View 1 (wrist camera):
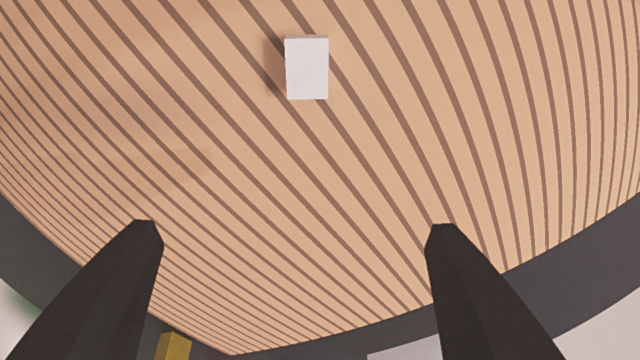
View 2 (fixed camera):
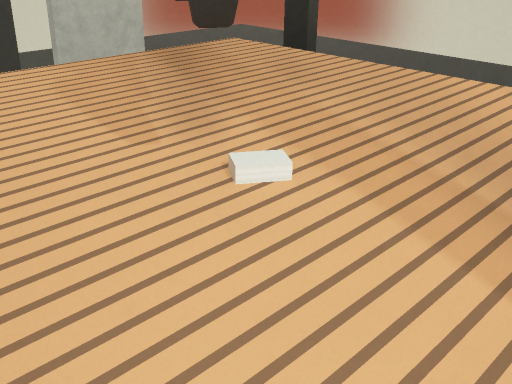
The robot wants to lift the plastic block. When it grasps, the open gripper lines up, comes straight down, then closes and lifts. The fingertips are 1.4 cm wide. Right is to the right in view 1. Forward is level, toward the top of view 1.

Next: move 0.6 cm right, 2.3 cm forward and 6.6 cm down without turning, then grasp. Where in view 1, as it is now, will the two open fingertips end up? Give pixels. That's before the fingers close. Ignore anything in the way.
(212, 94) and (411, 94)

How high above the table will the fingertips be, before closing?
1.8 cm

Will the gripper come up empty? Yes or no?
Yes
